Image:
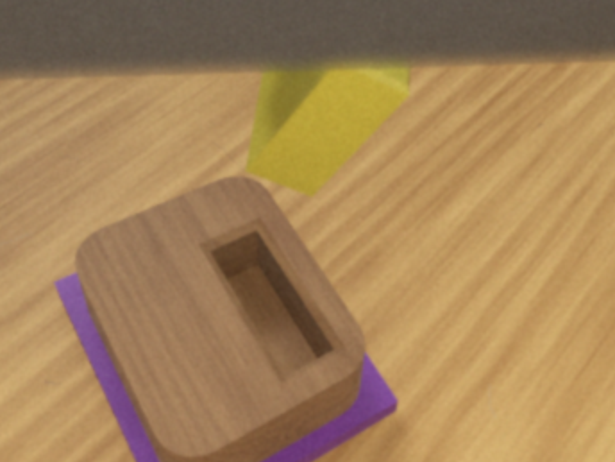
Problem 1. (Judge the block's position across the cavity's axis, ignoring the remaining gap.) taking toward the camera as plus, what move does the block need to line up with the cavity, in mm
-6.9 mm

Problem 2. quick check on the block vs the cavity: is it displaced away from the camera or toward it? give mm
toward the camera, 6.9 mm

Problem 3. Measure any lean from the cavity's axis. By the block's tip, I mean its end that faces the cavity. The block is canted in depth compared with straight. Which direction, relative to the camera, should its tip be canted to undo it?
Toward the camera

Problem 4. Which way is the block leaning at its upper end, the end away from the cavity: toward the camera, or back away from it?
Toward the camera

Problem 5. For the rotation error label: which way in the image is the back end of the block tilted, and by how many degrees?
Right, 27°

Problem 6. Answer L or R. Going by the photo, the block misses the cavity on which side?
R

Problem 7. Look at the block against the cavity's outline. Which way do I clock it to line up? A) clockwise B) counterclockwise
B

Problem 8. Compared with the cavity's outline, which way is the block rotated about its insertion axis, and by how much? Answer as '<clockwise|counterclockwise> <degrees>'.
clockwise 34
